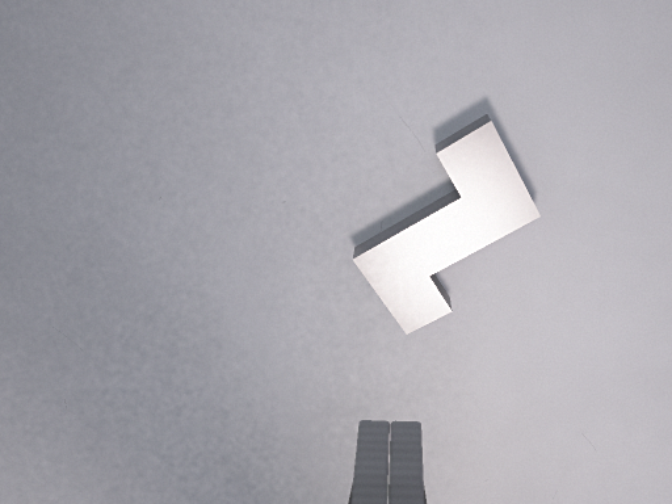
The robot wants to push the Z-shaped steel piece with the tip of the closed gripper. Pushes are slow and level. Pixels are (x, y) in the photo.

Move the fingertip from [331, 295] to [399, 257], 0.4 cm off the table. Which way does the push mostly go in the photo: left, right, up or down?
right

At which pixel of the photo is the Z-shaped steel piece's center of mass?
[443, 232]

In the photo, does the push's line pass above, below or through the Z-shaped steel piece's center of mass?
Through it

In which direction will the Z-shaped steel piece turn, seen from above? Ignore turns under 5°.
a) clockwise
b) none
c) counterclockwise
b
